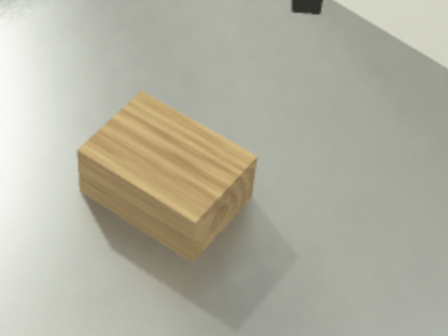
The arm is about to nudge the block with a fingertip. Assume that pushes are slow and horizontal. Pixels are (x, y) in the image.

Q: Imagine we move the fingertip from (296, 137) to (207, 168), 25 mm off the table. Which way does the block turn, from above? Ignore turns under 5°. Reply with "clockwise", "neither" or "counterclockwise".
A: clockwise
